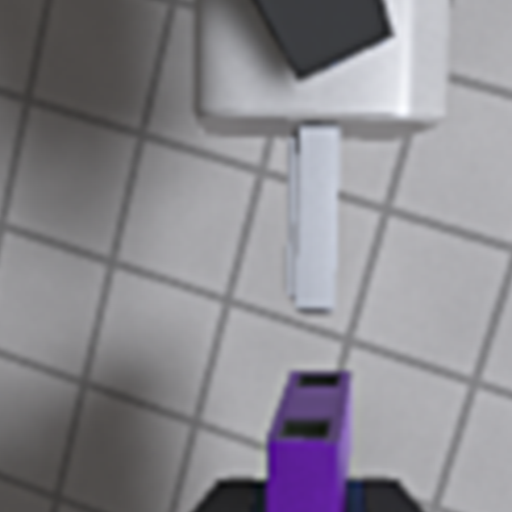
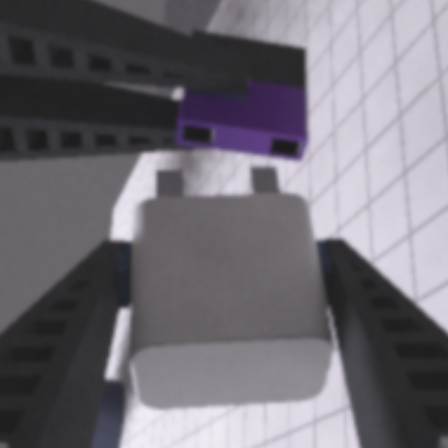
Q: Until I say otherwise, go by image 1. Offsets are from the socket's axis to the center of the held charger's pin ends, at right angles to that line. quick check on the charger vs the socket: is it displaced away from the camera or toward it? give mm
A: toward the camera, 5.6 mm
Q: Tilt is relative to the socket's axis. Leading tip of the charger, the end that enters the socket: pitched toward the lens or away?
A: Toward the lens
